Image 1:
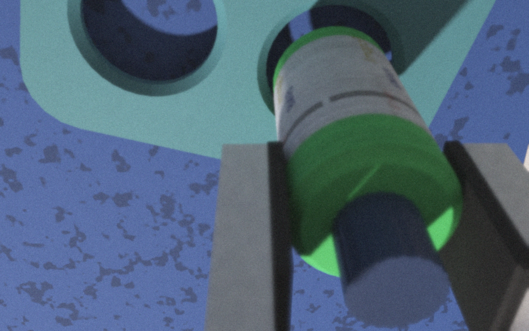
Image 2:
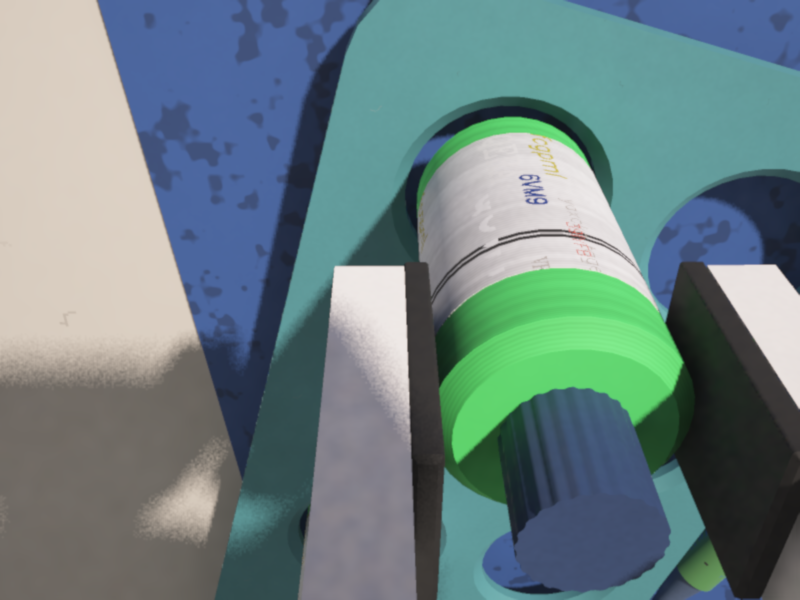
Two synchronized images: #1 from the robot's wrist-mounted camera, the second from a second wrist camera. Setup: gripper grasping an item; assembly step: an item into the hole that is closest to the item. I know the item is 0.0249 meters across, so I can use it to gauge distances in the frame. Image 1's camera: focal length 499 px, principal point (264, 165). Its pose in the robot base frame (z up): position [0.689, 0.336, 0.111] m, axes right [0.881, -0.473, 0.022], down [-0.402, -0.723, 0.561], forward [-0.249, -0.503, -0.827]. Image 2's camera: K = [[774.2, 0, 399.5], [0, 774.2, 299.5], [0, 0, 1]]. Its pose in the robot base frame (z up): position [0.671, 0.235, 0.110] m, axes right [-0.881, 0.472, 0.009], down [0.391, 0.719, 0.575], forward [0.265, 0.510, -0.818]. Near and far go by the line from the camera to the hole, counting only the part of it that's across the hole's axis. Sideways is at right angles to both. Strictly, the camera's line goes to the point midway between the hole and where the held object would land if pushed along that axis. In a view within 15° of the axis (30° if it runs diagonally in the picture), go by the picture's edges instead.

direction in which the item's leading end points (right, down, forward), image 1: [-0.02, -0.56, 0.83]
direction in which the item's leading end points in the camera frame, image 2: [-0.01, -0.57, 0.82]
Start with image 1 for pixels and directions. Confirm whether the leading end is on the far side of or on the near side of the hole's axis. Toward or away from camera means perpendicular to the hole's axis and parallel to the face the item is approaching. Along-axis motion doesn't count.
far side
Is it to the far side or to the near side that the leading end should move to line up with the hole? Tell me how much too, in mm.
1.4 mm to the near side
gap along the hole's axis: 0.2 mm
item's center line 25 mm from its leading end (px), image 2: (528, 293)
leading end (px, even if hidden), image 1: (329, 79)
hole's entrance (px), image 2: (501, 203)
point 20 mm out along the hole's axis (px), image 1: (345, 116)
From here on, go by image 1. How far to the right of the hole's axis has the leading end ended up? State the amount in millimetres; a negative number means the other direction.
-0.6
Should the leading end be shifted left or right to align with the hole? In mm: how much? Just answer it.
0.6 mm right
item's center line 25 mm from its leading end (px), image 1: (348, 138)
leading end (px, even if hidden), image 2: (503, 194)
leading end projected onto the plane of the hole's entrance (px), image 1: (329, 79)
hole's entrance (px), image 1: (330, 72)
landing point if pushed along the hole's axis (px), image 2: (502, 193)
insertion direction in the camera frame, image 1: [-0.02, -0.56, 0.83]
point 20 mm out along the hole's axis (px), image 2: (520, 279)
